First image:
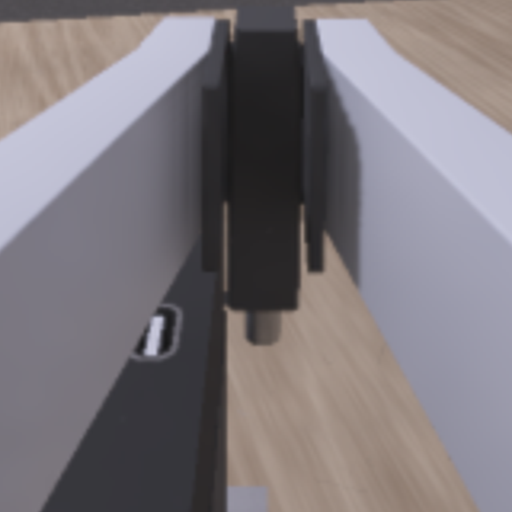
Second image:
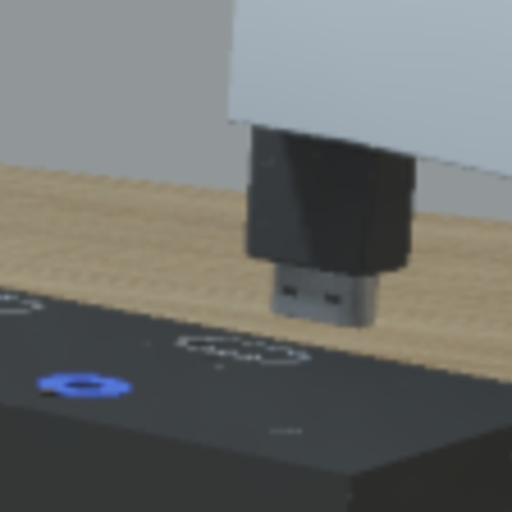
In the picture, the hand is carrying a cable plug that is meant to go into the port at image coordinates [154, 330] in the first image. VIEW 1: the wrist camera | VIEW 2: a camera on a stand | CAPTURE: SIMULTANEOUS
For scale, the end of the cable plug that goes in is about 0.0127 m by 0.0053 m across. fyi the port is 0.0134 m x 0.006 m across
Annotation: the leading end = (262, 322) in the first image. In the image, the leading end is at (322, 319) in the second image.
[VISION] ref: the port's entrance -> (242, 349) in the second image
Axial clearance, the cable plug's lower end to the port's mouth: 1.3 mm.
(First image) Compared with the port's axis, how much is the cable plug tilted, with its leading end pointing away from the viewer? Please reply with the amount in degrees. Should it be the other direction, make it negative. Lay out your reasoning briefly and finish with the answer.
If it were straight, the cable plug would be seen about 59° from end-on
It's seen about 59° from end-on
Its rear end leans 59 - 59 = 0°
Final answer: 0

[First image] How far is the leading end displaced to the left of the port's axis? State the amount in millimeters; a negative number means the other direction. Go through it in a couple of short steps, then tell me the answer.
Leading end at (262, 322), port at (154, 330)
Gap along the axis ≈ 1.3 mm
Pushed straight in, it lands at (262, 330)
Its miss has a component of 108.5 px to the right
Scale that way ≈ 6.7 px/mm
Offset = 108.5 / 6.7 = 16.2 mm
Final answer: -16.2
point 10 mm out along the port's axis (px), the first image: (153, 269)
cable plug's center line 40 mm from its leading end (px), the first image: (265, 66)
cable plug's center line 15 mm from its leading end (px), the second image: (331, 184)
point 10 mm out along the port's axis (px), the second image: (248, 255)
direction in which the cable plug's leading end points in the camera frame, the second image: [-0.08, 0.99, 0.14]
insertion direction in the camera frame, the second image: [-0.08, 0.99, 0.14]
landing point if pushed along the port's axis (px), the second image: (321, 330)
